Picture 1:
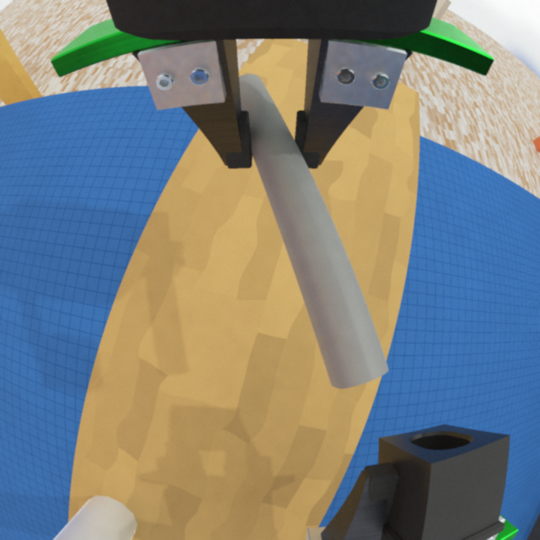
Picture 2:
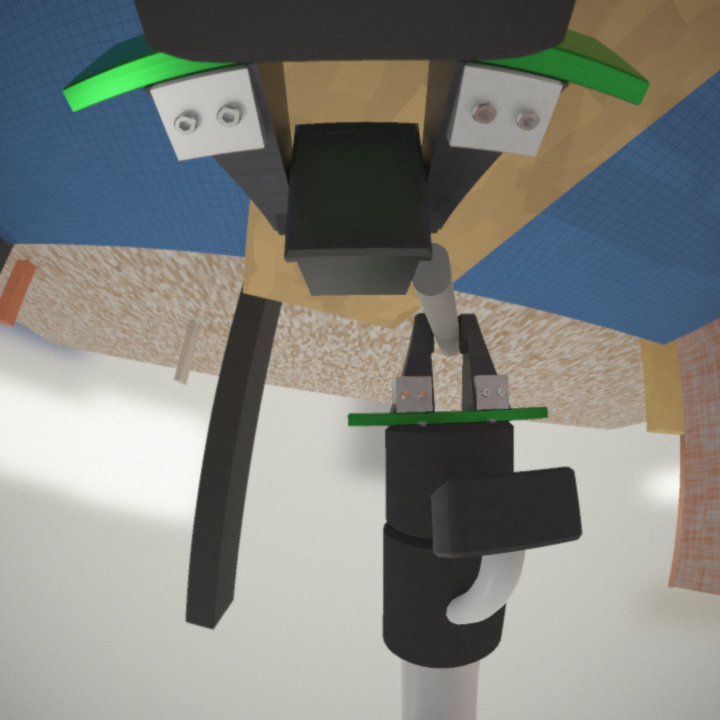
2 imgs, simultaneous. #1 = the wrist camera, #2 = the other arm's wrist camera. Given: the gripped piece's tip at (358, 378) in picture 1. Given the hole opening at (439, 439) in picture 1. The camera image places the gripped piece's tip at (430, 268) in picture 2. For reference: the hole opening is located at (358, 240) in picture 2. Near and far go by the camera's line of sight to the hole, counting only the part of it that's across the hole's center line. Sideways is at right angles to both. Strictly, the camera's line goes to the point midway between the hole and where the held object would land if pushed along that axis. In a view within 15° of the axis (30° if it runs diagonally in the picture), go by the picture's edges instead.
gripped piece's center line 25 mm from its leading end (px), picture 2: (437, 294)
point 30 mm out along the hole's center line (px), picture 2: (358, 278)
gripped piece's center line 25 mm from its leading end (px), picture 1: (327, 285)
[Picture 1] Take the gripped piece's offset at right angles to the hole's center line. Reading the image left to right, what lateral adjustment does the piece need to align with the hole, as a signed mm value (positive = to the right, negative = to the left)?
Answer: +21.4 mm
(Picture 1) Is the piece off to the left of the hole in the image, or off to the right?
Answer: It's off to the left.
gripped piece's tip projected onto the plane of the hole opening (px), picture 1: (358, 455)
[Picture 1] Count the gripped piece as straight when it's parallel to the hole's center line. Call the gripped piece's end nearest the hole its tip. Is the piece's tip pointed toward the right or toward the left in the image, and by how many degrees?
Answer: Toward the right, 13.7°
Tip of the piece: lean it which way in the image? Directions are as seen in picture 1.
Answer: Left
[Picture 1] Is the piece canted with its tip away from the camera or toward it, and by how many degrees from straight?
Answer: Tip away from the camera, 10.4°
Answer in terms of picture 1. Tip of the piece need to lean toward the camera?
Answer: Yes
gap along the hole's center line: 20.4 mm
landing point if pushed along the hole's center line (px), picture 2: (443, 242)
